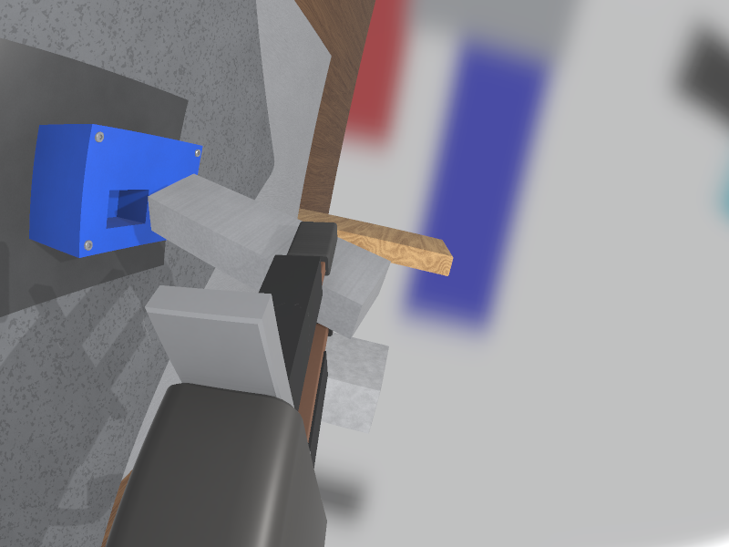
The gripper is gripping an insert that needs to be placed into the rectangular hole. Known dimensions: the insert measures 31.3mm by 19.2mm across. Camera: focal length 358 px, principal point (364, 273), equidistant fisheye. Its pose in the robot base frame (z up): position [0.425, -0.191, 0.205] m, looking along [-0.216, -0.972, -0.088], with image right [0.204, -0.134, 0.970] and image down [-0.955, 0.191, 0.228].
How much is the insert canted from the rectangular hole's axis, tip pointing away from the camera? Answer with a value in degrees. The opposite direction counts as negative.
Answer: 5
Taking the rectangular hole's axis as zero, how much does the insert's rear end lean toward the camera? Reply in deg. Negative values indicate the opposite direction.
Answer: 5
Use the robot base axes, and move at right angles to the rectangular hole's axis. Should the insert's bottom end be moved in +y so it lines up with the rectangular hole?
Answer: yes
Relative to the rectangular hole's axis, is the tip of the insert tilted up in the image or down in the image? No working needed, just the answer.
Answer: up
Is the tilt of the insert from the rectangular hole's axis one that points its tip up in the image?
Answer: yes
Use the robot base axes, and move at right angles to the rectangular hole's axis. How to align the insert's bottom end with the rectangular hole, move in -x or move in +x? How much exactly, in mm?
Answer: -x, 7.2 mm
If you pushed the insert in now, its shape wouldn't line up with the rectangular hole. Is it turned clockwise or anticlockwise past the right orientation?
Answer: It's turned anticlockwise past it.
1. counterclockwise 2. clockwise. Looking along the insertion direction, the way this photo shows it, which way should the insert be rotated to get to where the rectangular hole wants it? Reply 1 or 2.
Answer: 2
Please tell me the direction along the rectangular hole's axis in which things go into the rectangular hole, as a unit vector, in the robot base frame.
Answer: [0.00, 0.00, -1.00]
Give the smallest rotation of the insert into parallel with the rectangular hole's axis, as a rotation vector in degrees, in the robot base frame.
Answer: [7, 11, 0]
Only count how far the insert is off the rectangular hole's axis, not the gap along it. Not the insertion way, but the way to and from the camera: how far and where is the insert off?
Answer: 4.4 mm too far from the camera
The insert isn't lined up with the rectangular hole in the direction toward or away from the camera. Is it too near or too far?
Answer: Too far
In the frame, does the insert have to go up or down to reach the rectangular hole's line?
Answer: It has to go down in the frame.
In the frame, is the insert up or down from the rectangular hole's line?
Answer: It's up from the line in the frame.
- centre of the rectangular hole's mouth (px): (128, 208)
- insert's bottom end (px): (172, 201)
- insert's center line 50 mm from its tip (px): (247, 238)
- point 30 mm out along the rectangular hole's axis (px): (169, 216)
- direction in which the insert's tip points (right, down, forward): [-0.89, -0.42, 0.16]
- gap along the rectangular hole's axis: 26.6 mm
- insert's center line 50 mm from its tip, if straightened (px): (258, 218)
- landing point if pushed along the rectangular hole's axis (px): (136, 194)
